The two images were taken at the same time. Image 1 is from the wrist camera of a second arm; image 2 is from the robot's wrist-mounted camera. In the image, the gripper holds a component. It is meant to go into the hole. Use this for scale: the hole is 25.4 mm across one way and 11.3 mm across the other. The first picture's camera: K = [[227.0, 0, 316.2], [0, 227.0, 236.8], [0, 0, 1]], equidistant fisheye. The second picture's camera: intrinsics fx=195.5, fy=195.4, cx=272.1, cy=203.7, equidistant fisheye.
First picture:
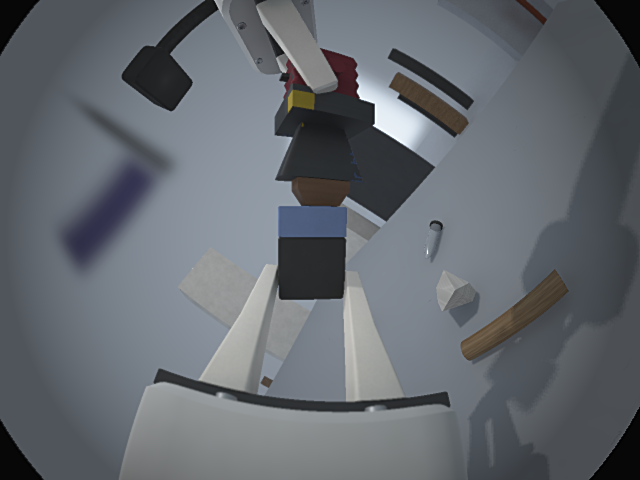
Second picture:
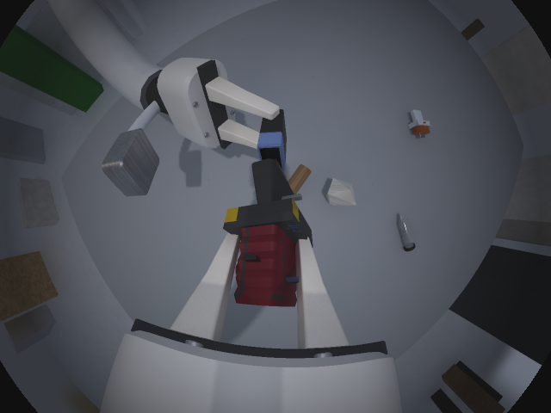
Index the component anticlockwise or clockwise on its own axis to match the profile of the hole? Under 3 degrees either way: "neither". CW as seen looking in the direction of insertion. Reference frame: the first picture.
clockwise
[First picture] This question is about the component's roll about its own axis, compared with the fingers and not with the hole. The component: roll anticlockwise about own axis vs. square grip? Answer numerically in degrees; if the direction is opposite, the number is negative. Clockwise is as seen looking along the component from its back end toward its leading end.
25
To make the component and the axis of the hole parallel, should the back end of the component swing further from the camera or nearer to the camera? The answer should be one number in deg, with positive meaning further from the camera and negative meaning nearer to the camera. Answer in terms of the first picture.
-1
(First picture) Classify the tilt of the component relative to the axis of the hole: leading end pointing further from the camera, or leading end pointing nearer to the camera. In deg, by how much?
nearer, 1 degree
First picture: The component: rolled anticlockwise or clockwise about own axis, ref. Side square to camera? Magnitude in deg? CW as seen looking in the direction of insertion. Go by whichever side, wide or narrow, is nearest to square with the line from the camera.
anticlockwise, 23 degrees
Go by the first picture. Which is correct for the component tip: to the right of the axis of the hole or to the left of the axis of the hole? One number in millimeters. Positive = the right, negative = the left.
4
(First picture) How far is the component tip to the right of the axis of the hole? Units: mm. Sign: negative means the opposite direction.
4
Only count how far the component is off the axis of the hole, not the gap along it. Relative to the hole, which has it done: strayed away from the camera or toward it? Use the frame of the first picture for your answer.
away
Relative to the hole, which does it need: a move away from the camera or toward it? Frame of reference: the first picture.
toward
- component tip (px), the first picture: [320, 206]
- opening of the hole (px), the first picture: [311, 206]
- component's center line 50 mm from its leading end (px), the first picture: [321, 104]
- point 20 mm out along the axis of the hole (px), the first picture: [312, 161]
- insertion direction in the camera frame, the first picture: [-0.02, 1.00, 0.09]
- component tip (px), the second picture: [275, 167]
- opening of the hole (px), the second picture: [272, 162]
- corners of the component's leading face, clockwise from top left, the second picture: [266, 160], [276, 158], [284, 173], [275, 175]
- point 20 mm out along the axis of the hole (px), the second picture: [269, 189]
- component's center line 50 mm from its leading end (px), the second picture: [271, 244]
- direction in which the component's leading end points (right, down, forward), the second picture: [0.05, -0.86, 0.50]
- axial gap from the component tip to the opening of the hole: 0 mm
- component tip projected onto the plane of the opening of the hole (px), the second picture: [275, 167]
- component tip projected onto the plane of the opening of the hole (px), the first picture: [320, 207]
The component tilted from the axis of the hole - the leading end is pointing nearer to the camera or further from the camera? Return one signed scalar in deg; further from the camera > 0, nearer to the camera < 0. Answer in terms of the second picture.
0
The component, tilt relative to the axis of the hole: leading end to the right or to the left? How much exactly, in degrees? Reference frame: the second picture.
left, 1 degree
